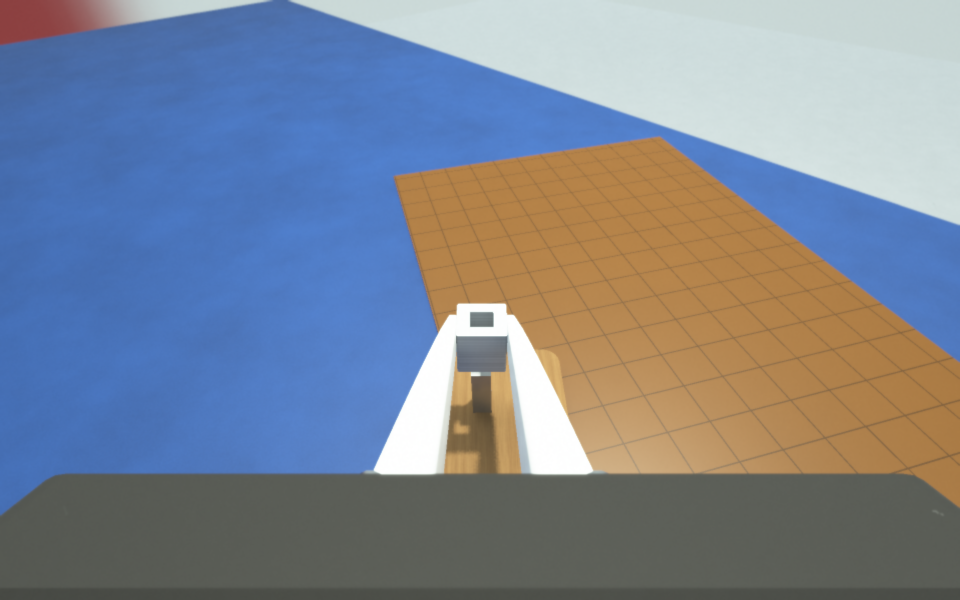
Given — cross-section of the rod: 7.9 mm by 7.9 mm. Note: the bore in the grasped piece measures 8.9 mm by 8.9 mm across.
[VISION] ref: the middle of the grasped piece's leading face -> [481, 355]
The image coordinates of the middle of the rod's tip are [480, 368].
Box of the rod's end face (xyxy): [470, 360, 490, 376]
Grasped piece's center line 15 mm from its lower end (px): [481, 325]
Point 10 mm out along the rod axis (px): [479, 351]
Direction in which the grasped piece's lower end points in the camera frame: [0.00, 0.79, 0.61]
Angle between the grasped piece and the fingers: 70°
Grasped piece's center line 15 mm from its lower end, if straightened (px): [480, 327]
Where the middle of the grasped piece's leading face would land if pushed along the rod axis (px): [482, 369]
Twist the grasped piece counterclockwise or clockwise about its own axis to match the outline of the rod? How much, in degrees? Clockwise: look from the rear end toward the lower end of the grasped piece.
0°
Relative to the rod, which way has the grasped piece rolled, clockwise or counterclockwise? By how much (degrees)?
0°
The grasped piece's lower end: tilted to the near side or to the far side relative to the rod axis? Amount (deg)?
Near side, 3°
